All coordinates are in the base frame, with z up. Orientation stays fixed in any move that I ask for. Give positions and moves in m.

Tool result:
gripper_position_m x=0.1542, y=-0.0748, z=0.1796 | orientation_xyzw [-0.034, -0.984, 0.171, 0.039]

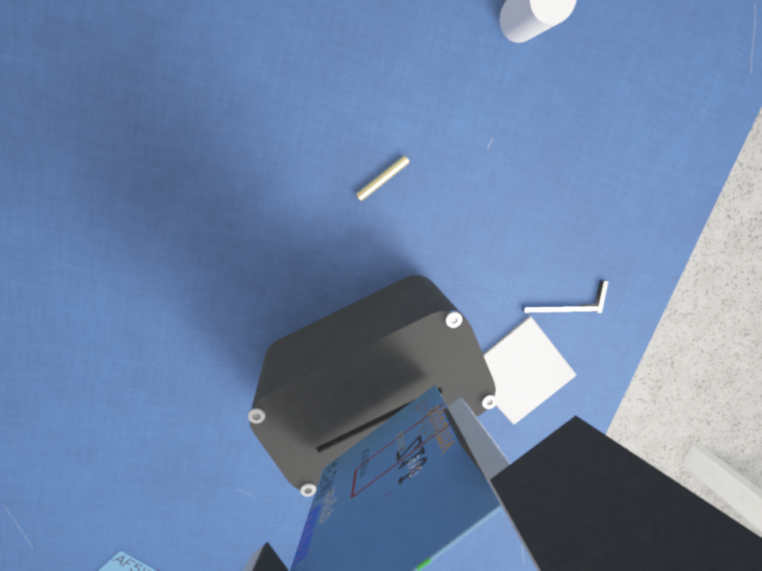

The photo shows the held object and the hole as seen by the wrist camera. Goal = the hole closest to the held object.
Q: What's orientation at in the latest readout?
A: [-0.034, -0.984, 0.171, 0.039]

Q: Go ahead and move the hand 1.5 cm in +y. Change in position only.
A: x=0.0000, y=0.0150, z=0.0000
